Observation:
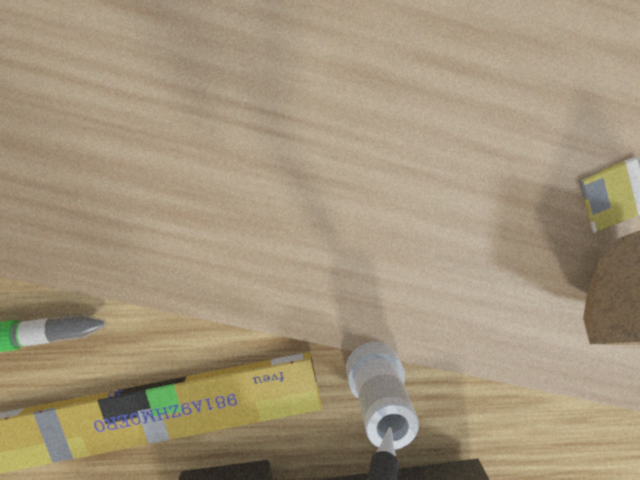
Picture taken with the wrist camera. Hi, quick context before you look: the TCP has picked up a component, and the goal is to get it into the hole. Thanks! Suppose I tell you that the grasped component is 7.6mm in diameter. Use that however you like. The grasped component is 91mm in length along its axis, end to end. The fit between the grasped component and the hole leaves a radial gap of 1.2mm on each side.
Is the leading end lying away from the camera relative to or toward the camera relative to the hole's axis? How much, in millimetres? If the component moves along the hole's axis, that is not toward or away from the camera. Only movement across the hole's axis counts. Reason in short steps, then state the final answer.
Leading end at (390, 428), hole at (392, 427)
Gap along the axis ≈ 1.1 mm
Pushed straight in, it lands at (389, 426)
Its miss has a component of 2.6 px toward the camera
Scale that way ≈ 2.79 px/mm
Offset = 2.6 / 2.79 = 0.9 mm
=> 0.9 mm toward
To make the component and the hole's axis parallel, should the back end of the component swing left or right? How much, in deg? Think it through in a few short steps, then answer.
Leading end at (390, 428)
10 mm back along its center line: (386, 450)
If it were straight, that would be at (396, 450)
The difference has a component of 9.9 px left
At about 3.51 px/mm, that's 9.9 / 3.51 = 2.8 mm
Its back end leans asin(2.8 / 10) = 16° that way, so its leading end points right
=> 16° right
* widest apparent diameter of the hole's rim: 33 px
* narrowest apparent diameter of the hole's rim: 28 px
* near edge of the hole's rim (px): (388, 414)
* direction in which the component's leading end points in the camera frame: [0.22, -0.30, 0.93]
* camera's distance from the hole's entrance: 17.3 cm
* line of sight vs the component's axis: 37°
